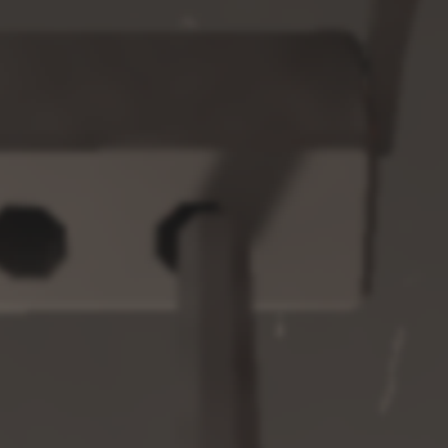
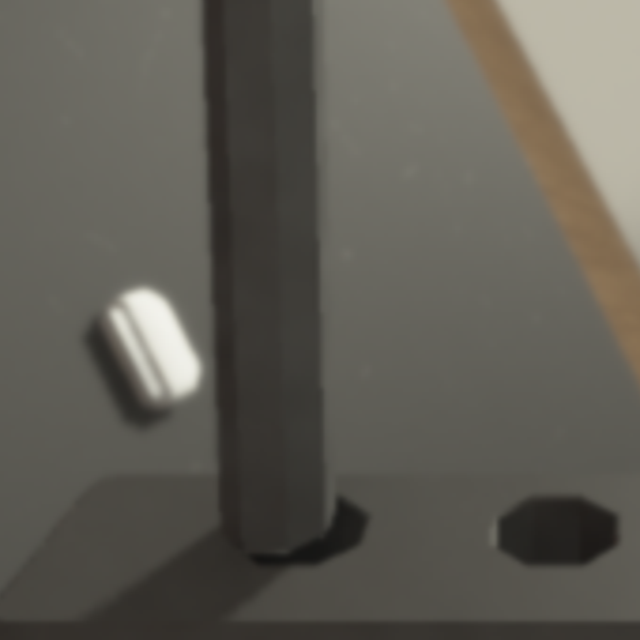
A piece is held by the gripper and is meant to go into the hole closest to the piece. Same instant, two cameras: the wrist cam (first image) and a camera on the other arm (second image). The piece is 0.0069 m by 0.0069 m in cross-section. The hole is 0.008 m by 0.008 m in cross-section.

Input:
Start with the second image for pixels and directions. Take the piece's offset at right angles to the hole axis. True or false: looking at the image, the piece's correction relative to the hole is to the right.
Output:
True
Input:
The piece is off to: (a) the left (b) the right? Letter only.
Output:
a
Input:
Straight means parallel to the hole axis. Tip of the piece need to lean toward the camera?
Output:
Yes
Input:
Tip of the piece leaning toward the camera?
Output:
No
